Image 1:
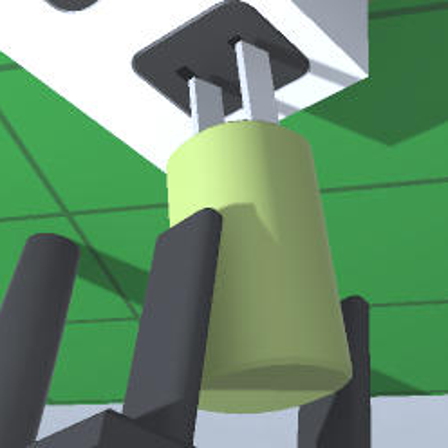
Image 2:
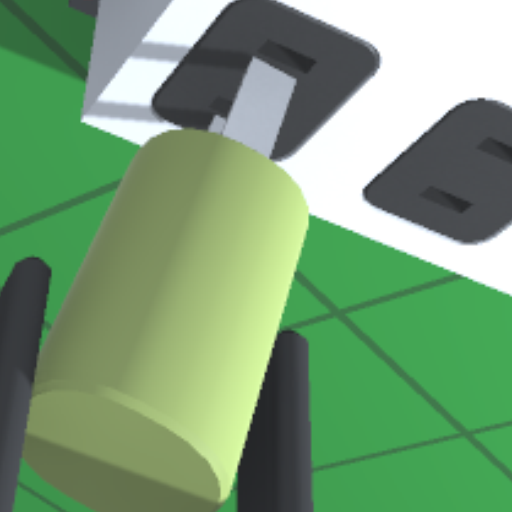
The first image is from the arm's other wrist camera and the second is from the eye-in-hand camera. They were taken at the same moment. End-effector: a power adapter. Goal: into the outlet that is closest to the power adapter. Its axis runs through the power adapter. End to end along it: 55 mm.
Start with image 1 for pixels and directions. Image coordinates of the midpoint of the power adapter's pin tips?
(227, 65)

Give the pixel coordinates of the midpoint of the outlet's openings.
(219, 66)

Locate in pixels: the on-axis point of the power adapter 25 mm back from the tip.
(243, 193)

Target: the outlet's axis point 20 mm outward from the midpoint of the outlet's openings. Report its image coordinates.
(205, 153)

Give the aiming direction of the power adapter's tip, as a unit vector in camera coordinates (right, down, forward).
[-0.11, -0.77, 0.63]

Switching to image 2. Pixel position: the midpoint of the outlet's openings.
(261, 84)

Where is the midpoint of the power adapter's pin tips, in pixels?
(253, 99)

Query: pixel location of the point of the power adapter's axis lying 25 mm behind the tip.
(200, 238)

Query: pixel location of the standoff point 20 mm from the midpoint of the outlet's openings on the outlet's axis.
(261, 206)

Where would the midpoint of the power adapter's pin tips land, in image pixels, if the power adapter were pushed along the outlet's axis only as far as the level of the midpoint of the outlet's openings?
(253, 93)

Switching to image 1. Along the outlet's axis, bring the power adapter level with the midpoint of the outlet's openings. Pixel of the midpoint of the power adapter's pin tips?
(228, 61)

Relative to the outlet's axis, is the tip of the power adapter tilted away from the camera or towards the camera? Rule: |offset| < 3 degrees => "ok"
Towards

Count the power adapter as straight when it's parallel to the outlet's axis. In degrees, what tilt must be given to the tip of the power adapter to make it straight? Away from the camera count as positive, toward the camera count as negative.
+8°

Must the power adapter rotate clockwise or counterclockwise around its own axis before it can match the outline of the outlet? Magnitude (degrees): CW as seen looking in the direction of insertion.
7 degrees clockwise

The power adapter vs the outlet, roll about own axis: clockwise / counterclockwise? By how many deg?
7 degrees counterclockwise

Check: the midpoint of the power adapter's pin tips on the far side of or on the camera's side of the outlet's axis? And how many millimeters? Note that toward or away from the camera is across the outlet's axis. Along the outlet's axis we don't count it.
1.5 mm to the camera's side

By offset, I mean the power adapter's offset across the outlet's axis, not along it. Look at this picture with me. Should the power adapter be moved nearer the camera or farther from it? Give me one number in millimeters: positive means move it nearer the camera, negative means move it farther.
-1.5 mm

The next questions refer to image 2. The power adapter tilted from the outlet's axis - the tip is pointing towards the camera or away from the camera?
Away

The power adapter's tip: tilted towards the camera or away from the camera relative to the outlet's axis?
Away
